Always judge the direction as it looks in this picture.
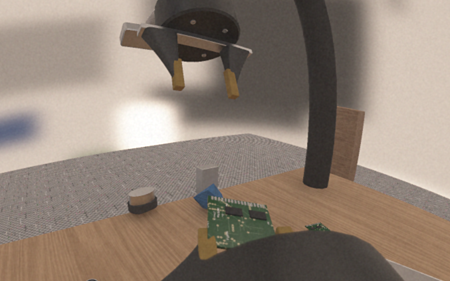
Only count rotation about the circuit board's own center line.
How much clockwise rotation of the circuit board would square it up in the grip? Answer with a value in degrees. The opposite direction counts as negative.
-10
